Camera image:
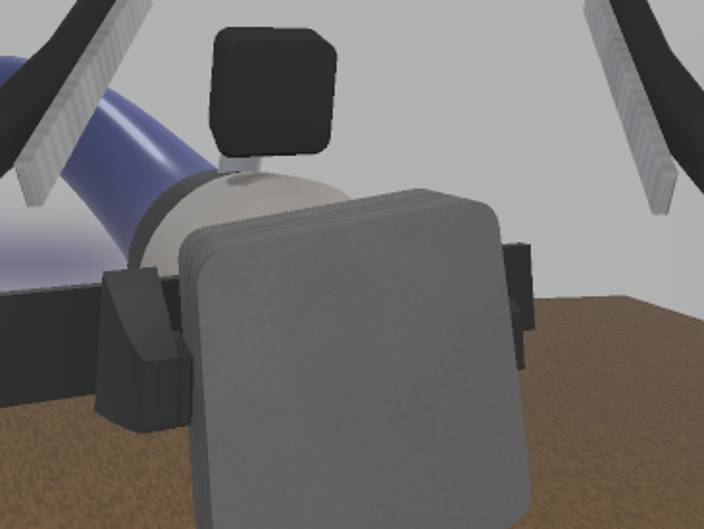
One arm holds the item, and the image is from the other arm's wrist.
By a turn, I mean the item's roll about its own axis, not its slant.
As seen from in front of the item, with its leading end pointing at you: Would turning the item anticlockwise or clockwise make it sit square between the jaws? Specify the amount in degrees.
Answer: 6° clockwise
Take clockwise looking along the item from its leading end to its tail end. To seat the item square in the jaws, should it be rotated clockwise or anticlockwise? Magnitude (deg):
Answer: 6° clockwise
